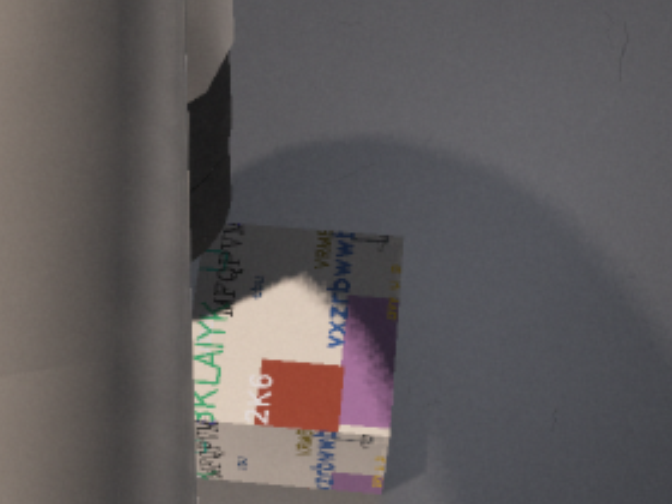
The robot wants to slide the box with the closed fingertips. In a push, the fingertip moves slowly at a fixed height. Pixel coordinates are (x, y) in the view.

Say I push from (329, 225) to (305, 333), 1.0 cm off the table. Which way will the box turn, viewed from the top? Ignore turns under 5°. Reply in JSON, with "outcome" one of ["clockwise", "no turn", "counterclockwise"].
{"outcome": "no turn"}

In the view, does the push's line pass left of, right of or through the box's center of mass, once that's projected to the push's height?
Through it

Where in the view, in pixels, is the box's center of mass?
(293, 356)

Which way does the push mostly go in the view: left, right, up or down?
down
